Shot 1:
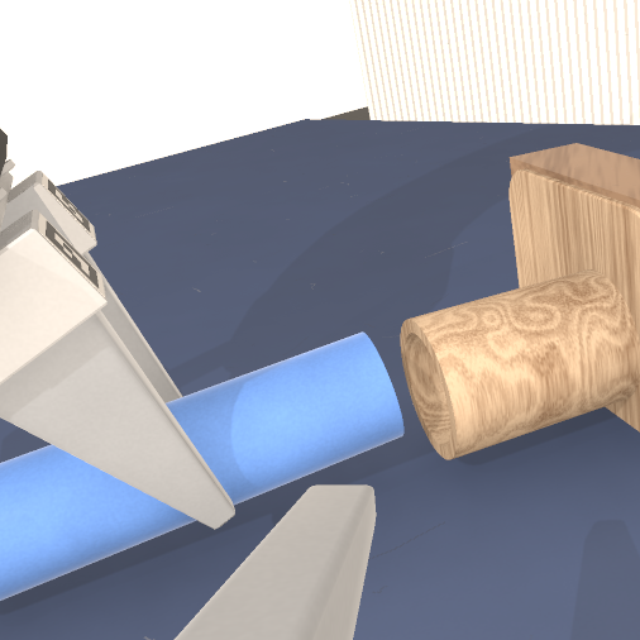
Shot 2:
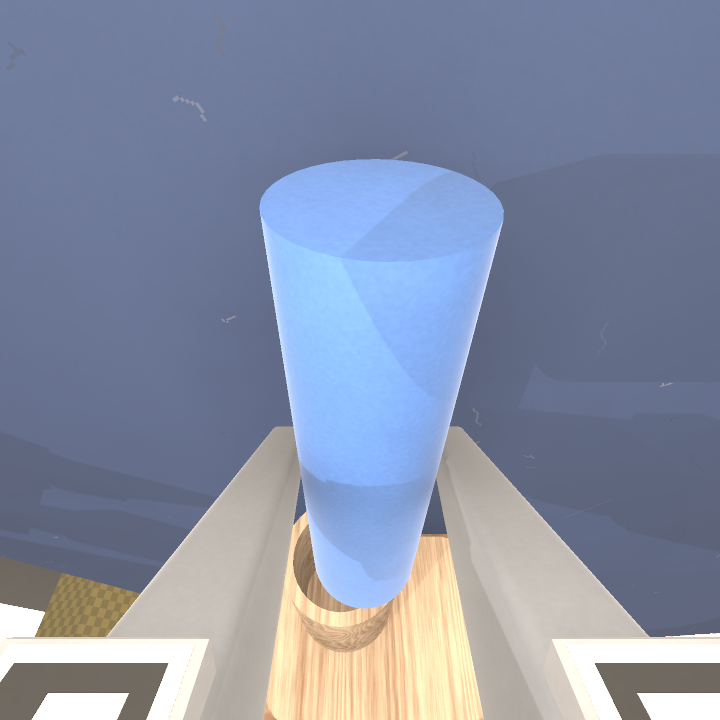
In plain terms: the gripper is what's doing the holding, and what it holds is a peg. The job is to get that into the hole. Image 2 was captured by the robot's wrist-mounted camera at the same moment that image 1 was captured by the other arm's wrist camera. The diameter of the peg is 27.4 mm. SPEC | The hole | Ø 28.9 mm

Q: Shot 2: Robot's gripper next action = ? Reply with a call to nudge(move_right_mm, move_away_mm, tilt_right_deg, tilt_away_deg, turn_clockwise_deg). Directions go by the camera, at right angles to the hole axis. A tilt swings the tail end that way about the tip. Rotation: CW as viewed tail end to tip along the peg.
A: nudge(-6.3, 2.1, -1, -5, 0)

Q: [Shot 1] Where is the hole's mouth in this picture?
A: [427, 389]

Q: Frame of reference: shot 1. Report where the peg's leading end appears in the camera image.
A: [381, 384]

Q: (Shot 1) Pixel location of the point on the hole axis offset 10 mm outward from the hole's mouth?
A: [388, 401]

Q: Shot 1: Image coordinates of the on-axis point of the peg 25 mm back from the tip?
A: [282, 422]

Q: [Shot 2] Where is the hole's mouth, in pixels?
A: [341, 556]

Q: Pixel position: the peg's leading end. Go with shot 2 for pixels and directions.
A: [363, 553]

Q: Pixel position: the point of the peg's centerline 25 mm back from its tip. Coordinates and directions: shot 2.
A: [365, 510]

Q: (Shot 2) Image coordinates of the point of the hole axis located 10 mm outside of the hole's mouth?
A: [340, 545]

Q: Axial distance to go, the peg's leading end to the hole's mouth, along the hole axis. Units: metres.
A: 0.0093 m

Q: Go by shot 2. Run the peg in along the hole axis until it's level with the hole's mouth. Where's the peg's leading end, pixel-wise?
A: [363, 563]

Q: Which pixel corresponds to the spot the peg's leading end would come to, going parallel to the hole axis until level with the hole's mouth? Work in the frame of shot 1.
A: [416, 373]

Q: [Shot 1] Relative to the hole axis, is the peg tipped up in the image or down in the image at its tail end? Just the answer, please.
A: down
